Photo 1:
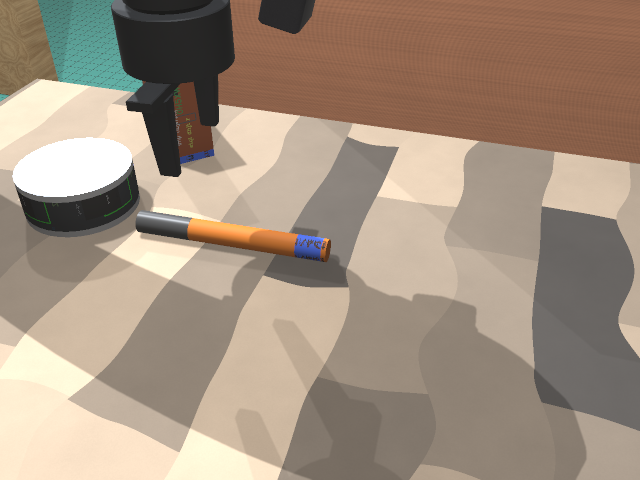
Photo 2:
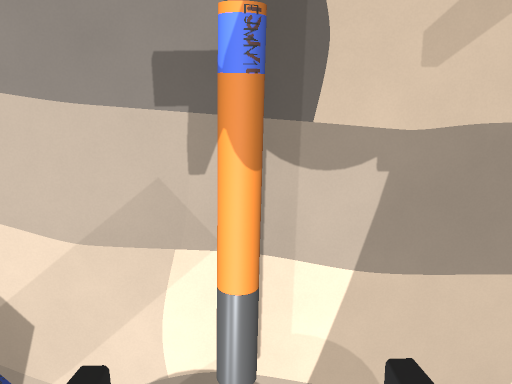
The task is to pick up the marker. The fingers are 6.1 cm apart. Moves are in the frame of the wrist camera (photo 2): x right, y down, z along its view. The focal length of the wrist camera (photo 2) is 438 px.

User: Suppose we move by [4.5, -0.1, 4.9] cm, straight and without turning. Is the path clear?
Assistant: Yes.

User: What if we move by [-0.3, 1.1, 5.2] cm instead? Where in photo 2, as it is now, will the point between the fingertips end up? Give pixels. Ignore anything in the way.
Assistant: [243, 348]

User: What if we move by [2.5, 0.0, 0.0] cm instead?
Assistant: [361, 382]

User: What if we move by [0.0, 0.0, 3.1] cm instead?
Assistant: [250, 336]
